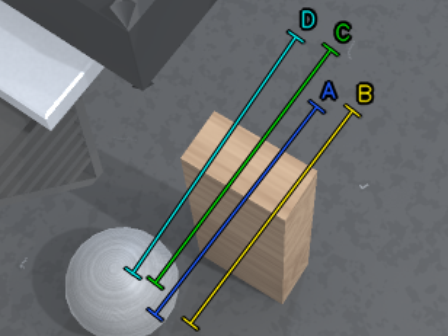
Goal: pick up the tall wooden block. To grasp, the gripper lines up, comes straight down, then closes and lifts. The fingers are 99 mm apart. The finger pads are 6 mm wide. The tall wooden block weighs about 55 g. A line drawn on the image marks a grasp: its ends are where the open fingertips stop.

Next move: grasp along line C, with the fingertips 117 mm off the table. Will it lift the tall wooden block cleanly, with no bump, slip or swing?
No
